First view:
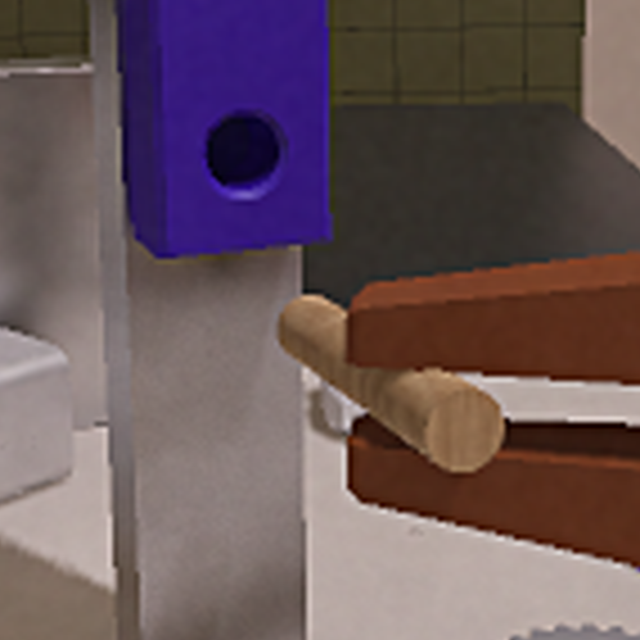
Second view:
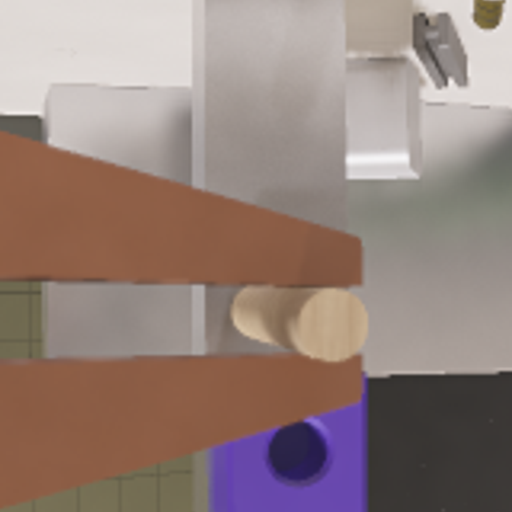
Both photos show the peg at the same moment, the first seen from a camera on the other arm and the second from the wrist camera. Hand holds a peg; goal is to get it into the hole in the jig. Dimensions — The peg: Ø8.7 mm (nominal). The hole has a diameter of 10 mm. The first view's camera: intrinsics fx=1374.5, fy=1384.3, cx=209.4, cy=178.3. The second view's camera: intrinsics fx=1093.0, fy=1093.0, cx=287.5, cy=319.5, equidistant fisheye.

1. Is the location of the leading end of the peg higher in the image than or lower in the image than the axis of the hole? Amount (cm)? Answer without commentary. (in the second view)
2.3 cm higher
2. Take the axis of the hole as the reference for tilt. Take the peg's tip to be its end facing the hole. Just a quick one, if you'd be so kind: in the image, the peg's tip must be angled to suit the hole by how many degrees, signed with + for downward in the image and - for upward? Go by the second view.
+2°
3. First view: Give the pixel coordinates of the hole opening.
[245, 154]
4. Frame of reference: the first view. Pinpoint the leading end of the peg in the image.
[308, 327]
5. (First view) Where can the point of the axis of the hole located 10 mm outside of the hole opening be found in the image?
[271, 167]
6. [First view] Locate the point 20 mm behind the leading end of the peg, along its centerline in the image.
[368, 367]
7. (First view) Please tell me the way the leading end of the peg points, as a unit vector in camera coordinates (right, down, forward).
[-0.29, -0.13, 0.95]
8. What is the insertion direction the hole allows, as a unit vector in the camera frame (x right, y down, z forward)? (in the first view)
[-0.29, -0.17, 0.94]
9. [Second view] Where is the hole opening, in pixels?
[299, 451]
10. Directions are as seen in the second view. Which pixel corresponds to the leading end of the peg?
[258, 311]
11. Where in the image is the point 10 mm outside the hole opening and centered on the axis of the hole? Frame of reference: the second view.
[314, 459]
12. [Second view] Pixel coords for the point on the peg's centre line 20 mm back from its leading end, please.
[287, 316]
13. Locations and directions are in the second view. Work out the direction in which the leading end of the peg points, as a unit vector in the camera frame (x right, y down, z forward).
[-0.23, -0.05, 0.97]
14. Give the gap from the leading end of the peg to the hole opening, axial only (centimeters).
0.3
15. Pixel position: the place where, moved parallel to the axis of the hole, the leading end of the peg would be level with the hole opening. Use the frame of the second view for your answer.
[255, 311]
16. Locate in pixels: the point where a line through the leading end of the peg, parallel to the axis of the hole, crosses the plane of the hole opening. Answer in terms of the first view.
[300, 322]
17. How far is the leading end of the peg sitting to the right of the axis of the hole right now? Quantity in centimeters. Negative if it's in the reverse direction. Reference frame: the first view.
0.8
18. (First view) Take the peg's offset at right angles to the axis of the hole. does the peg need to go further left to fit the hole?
yes
